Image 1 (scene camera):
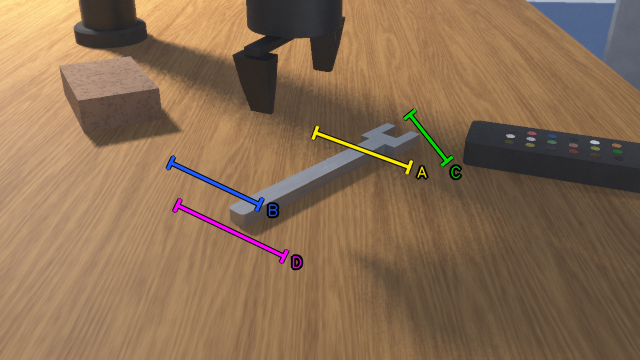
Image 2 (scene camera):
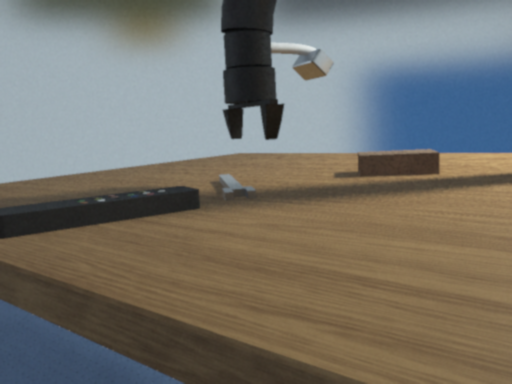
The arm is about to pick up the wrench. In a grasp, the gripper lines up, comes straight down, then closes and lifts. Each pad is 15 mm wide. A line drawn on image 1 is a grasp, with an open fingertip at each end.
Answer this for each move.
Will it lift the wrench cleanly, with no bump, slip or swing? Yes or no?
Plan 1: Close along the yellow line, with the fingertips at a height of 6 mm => Yes
